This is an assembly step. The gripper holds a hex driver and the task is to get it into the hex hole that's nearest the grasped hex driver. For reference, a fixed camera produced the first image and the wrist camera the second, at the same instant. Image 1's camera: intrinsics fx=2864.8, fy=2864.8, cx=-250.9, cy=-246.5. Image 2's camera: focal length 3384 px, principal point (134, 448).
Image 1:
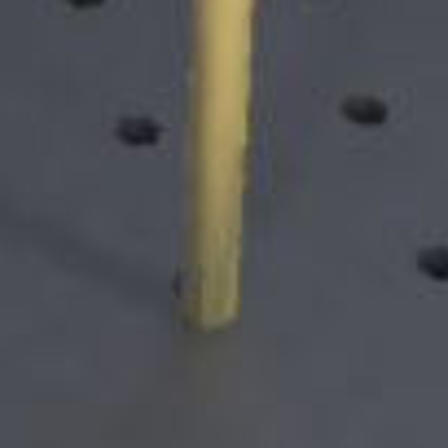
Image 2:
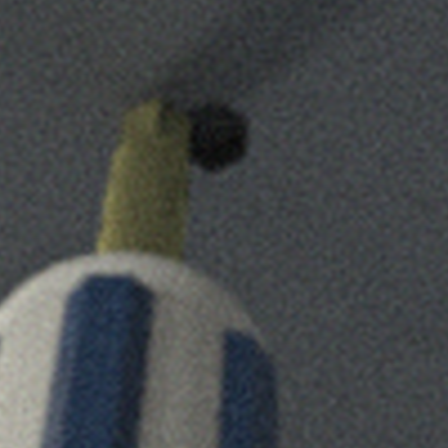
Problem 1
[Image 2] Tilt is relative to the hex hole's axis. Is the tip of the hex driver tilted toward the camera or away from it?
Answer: away
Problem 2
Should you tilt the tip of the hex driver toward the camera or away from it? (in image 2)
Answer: toward
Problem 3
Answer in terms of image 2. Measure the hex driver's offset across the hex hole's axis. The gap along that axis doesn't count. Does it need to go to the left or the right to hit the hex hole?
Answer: right
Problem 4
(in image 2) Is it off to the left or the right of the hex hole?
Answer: left
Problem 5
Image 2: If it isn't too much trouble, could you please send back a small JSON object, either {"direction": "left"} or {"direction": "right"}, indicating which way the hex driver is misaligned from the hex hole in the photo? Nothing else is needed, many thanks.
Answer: {"direction": "left"}
